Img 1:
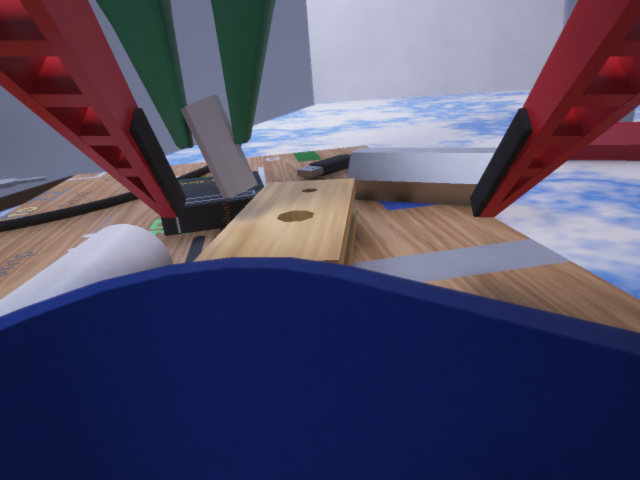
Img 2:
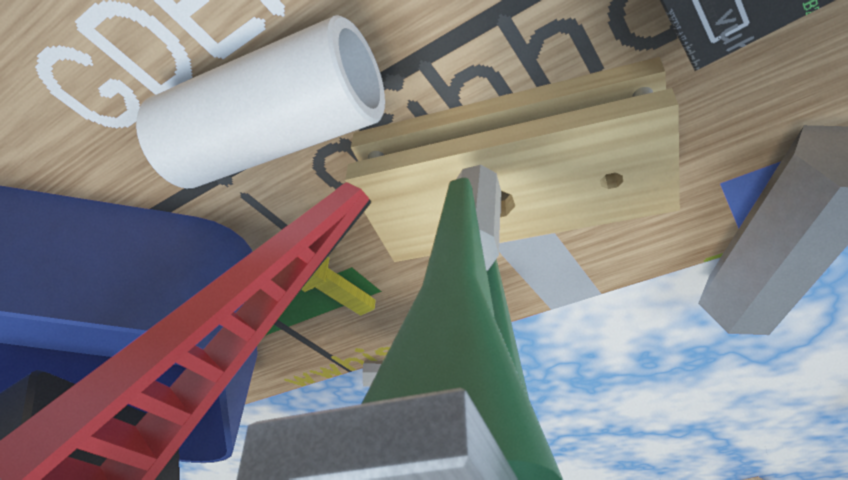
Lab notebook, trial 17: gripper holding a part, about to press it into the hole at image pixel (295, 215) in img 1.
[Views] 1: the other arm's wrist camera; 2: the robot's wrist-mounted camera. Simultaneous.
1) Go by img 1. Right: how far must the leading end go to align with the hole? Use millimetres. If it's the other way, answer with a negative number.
16.1
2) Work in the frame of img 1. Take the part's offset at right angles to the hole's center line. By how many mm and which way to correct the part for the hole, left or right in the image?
16.1 mm right
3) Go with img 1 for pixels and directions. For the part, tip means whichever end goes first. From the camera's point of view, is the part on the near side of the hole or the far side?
The far side.
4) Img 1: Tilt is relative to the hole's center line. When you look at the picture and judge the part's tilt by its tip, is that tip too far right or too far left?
The tip is too far right.
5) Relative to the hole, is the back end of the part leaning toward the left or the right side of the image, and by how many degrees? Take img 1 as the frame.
Toward the left side, 17 degrees
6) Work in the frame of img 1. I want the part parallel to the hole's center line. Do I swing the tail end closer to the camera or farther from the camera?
Closer
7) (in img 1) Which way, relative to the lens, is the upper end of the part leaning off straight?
Away from the lens
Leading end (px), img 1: [240, 191]
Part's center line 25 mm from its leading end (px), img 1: [204, 114]
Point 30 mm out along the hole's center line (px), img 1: [285, 118]
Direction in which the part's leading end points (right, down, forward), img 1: [0.38, 0.88, 0.28]
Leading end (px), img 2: [477, 186]
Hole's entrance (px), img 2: [493, 204]
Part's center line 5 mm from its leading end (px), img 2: [476, 195]
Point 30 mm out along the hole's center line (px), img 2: [498, 295]
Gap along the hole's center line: 8.9 mm
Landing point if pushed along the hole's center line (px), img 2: [476, 161]
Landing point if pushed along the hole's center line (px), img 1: [244, 218]
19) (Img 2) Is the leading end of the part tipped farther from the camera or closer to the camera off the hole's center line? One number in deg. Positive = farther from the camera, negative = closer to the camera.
18
